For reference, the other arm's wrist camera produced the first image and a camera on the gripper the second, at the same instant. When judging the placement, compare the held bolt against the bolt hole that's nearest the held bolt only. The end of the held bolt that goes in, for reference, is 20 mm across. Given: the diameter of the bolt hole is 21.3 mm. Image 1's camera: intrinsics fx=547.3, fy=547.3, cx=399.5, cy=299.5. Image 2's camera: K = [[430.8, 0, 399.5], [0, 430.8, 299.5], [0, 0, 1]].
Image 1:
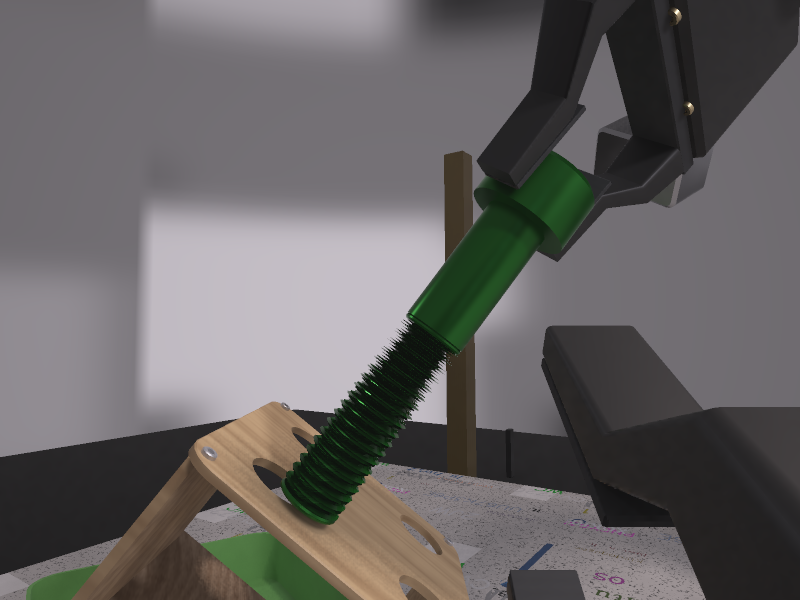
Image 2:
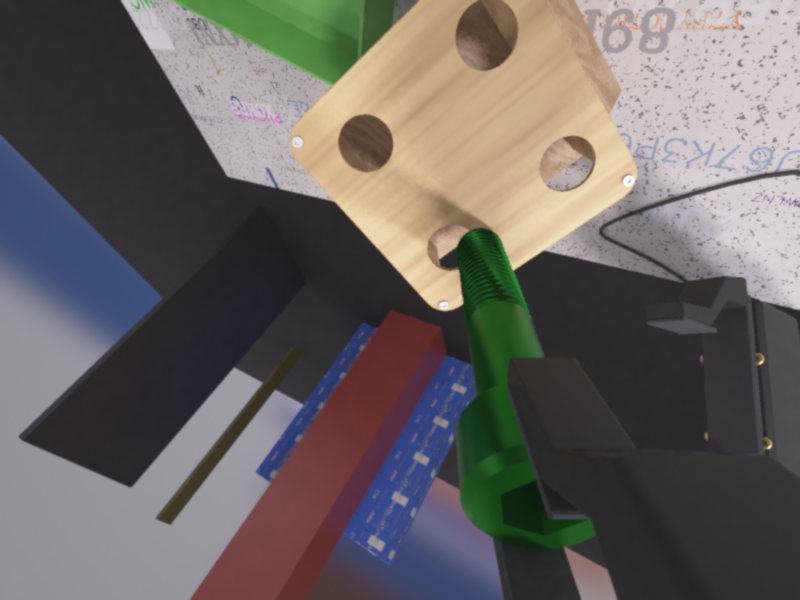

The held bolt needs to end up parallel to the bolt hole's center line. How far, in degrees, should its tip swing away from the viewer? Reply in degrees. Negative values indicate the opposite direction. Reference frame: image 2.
0
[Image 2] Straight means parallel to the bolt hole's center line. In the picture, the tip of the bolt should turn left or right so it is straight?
left
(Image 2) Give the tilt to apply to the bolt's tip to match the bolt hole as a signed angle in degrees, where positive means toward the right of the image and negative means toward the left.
-2°
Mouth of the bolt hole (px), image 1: [281, 482]
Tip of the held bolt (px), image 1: [307, 502]
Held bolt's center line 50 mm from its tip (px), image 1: [412, 361]
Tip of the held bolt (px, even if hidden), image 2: [479, 248]
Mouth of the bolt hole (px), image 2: [451, 248]
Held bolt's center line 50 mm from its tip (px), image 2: [494, 311]
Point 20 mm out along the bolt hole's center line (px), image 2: [456, 268]
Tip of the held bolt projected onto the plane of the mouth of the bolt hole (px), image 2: [478, 246]
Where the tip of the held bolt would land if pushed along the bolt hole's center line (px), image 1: [301, 509]
